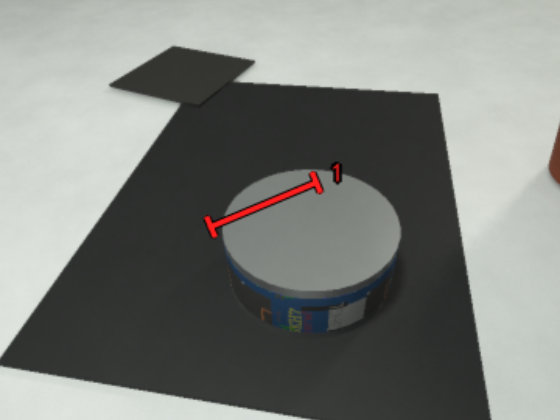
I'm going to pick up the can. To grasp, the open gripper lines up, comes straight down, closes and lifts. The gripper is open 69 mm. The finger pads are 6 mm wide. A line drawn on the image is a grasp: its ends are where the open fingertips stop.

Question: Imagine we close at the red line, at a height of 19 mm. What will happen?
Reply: A finger catches its edge, and pushes it aside.
